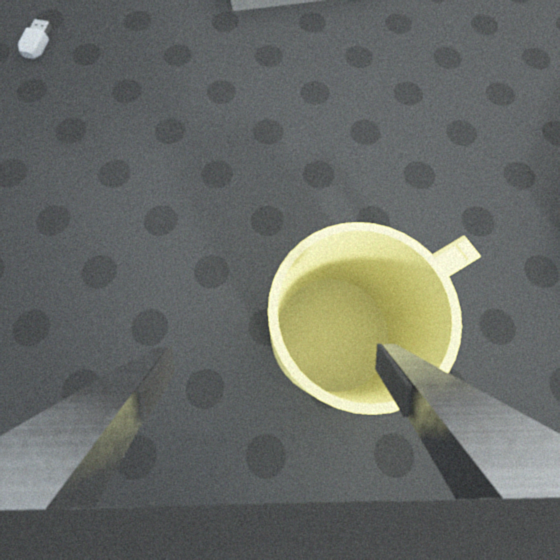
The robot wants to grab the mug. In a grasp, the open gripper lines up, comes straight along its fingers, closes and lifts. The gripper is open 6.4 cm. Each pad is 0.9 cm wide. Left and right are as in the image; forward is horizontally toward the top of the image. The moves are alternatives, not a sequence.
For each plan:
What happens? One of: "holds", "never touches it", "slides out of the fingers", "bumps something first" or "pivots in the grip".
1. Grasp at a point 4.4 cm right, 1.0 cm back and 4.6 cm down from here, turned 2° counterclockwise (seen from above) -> bumps something first
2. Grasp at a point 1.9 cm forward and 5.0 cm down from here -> holds
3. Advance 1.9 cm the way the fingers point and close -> never touches it
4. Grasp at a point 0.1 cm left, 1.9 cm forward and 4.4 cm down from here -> holds
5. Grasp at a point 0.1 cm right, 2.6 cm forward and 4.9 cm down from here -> holds
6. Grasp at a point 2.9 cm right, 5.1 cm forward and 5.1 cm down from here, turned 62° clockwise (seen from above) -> holds
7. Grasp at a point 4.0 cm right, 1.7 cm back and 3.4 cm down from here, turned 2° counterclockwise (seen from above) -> slides out of the fingers
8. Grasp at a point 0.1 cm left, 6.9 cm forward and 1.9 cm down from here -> never touches it
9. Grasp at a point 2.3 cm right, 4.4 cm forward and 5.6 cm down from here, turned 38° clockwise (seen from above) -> holds
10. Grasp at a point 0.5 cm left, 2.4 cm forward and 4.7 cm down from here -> holds
